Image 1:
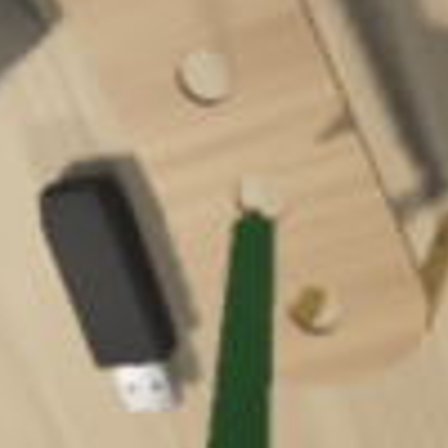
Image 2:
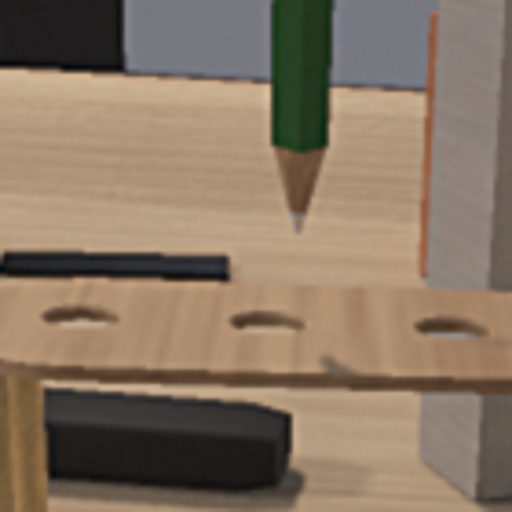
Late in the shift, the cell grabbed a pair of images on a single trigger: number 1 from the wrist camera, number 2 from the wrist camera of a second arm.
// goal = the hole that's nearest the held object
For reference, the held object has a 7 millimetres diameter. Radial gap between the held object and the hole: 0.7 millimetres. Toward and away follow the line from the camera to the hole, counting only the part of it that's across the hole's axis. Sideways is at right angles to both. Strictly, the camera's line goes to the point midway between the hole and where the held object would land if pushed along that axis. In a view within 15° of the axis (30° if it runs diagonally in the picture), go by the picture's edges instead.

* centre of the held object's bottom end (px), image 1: (255, 207)
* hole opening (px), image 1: (261, 198)
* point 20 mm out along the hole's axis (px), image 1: (220, 260)
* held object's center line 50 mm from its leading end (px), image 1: (244, 363)
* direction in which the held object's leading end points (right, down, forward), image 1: [0.00, -0.39, 0.92]
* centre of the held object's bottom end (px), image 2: (297, 232)
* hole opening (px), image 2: (269, 321)
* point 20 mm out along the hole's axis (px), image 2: (271, 141)
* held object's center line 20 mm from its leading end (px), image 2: (301, 57)
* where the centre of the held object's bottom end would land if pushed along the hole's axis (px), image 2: (296, 333)
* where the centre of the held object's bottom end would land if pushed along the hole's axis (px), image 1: (276, 174)

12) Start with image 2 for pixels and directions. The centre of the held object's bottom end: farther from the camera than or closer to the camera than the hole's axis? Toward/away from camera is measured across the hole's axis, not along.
closer

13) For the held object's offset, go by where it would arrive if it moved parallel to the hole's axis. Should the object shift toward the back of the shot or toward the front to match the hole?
Toward the back

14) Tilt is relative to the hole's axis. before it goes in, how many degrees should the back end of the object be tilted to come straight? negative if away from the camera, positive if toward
-17°

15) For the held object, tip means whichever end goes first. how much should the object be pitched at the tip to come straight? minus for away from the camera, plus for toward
+17°

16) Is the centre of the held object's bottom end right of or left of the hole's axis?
right

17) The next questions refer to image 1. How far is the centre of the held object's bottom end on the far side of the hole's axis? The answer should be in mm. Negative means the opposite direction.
-5.2

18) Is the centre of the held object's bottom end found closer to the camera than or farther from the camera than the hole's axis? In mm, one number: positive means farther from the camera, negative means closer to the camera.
-5.2
